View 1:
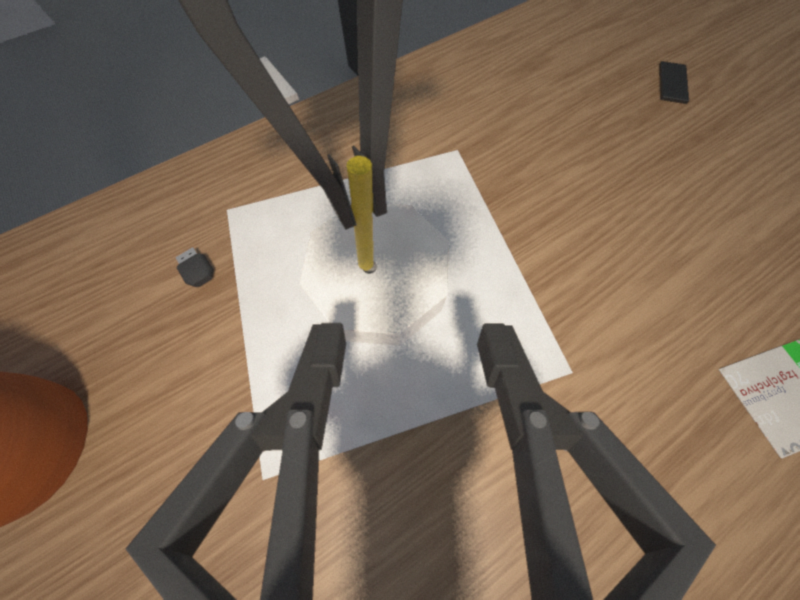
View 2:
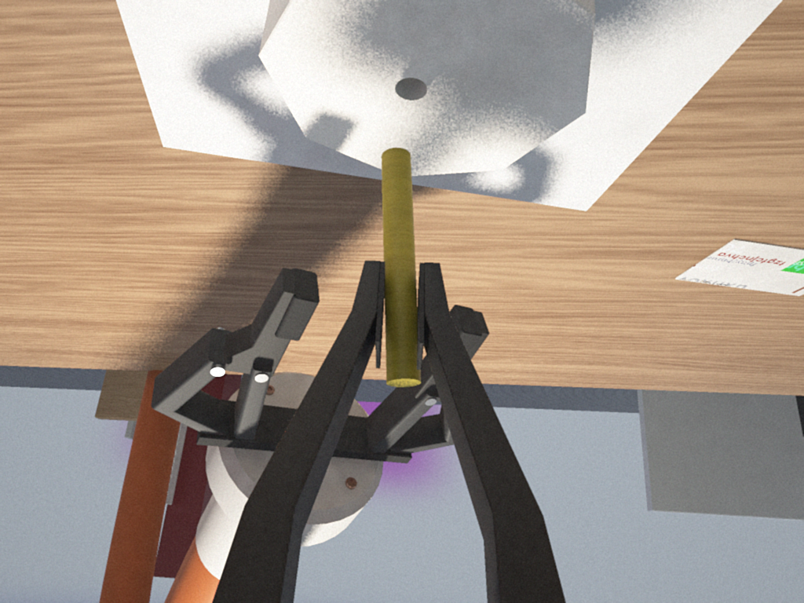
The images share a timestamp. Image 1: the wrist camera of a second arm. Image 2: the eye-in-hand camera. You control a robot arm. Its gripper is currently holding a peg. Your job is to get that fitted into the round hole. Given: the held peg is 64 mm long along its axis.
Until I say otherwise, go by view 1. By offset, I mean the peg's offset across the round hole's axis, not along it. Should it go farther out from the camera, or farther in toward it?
Farther out from the camera, 7.1 mm.
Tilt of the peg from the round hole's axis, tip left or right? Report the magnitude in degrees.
Left, 5°
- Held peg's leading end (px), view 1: (365, 263)
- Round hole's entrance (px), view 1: (369, 266)
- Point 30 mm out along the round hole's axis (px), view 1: (362, 239)
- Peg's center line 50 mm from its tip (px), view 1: (361, 196)
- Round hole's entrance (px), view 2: (411, 89)
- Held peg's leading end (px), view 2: (396, 156)
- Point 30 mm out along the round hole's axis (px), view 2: (404, 180)
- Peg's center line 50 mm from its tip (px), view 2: (401, 325)
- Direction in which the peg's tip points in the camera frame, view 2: [-0.03, -0.93, 0.37]
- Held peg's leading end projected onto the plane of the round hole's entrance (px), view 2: (400, 104)
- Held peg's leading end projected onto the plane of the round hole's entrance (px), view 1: (369, 278)
